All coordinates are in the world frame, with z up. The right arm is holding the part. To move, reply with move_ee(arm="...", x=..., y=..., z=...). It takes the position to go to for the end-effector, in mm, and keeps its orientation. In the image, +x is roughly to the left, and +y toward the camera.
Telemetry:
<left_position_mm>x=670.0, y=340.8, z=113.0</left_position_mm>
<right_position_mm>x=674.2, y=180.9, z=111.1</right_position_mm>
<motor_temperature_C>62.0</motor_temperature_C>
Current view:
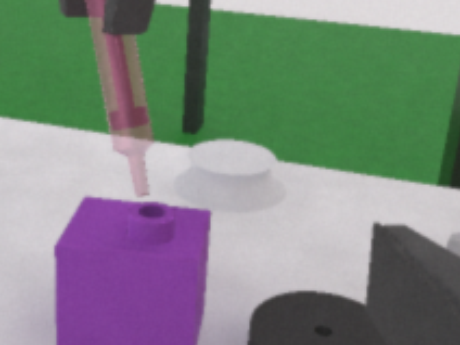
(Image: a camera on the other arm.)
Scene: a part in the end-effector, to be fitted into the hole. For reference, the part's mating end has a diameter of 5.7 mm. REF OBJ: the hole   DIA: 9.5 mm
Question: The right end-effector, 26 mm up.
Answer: move_ee(arm="right", x=674.2, y=180.9, z=137.1)
